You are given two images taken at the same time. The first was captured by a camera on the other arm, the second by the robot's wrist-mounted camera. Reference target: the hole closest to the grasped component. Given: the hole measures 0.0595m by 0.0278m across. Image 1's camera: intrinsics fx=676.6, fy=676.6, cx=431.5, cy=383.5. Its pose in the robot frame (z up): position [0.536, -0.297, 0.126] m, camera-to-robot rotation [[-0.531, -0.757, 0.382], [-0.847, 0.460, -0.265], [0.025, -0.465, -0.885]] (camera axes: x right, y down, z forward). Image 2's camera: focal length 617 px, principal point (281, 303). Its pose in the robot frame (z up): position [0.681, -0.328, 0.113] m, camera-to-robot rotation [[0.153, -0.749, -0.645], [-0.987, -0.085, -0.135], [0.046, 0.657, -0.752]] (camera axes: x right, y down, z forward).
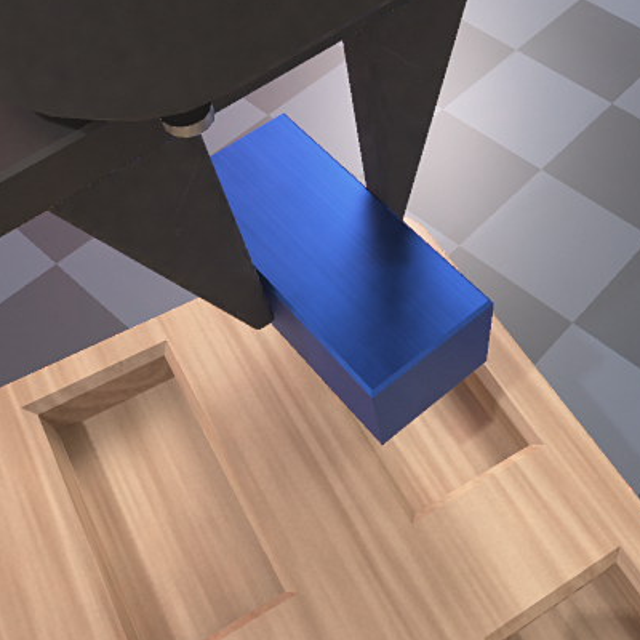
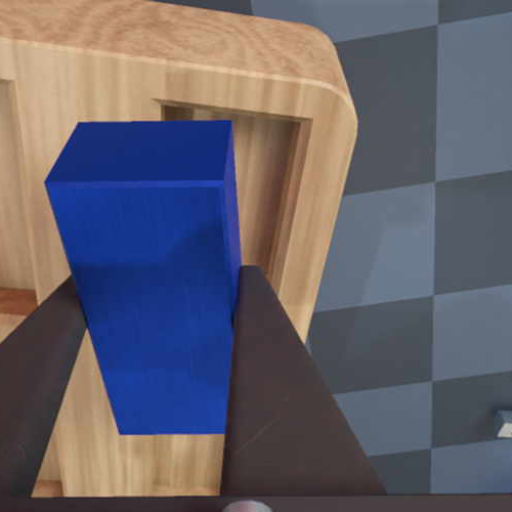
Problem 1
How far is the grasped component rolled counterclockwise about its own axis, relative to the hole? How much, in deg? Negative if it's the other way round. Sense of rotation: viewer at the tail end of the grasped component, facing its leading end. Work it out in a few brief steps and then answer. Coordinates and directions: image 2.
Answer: Across its leading end, its midline runs from (115, 259) to (238, 258)
Matched to the hole, that would run from (114, 251) to (238, 266)
So it's rolled about 9° counterclockwise
Final answer: 9
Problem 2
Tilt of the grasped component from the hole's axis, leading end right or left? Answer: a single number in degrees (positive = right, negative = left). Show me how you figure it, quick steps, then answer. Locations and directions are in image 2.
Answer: Leading end at (177, 258)
20 mm back along its center line: (162, 329)
If it were straight, that would be at (167, 329)
The difference has a component of 5.4 px left
At about 6.01 px/mm, that's 5.4 / 6.01 = 0.9 mm
Its tail end leans asin(0.9 / 20) = 3° that way, so its leading end points right
Final answer: 3
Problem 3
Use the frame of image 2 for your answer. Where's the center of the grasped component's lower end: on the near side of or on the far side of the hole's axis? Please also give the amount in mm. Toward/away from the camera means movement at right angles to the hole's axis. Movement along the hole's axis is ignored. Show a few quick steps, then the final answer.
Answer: Image 2: leading end at (177, 258), hole at (218, 241)
Image 1: leading end at (339, 304), hole at (398, 364)
Let g be the gap along the axis, d the offset away from image 2's camera, and s the offset to the right in image 2
s ≈ -8.3 mm
In image 2 it looks 3.7 mm out along the axis: 0.58 g + 0.81 d + 0.04 s = 3.7
In image 1 it looks 12.0 mm out along the axis: 0.49 g - 0.77 d + 0.42 s = 12.0
Solving: g = 18.6 mm, d = -8.3 mm
Final answer: Near side, 8.3 mm
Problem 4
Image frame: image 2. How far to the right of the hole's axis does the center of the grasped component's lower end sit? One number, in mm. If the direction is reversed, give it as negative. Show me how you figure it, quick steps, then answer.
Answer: Leading end at (177, 258), hole at (218, 241)
Gap along the axis ≈ 18.6 mm
Pushed straight in, it lands at (184, 206)
Its miss has a component of 37.7 px left
Scale that way ≈ 4.56 px/mm
Offset = 37.7 / 4.56 = 8.3 mm
Final answer: -8.3
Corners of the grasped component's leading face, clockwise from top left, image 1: (209, 251), (302, 191), (481, 362), (383, 441)
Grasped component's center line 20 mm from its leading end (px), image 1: (322, 239)
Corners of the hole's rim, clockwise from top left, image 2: (159, 108), (301, 126), (262, 339), (153, 331)
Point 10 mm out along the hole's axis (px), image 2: (217, 268)
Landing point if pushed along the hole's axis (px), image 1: (347, 353)
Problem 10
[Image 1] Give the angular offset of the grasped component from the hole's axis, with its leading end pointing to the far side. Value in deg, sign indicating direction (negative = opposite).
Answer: 1
